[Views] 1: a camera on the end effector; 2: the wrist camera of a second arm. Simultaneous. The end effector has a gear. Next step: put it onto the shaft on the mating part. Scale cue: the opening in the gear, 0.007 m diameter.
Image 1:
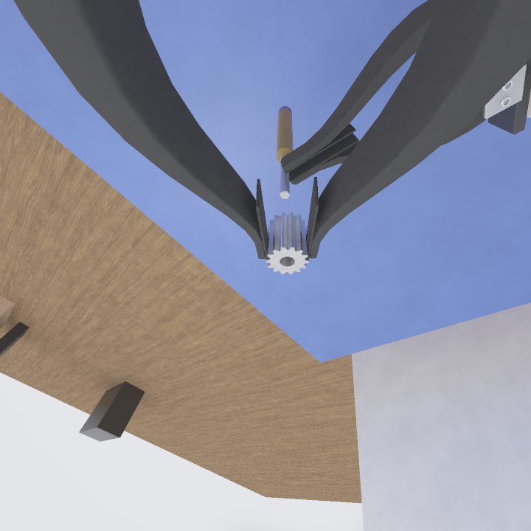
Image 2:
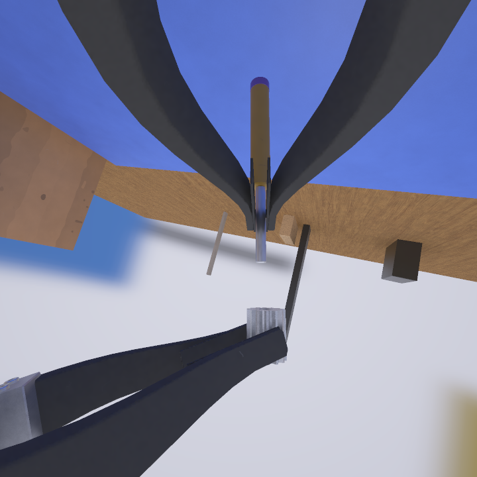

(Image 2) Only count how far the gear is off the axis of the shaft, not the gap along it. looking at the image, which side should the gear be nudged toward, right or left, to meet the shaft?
left
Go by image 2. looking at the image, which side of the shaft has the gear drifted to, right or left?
right
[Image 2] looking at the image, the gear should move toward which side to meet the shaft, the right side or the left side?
the left side
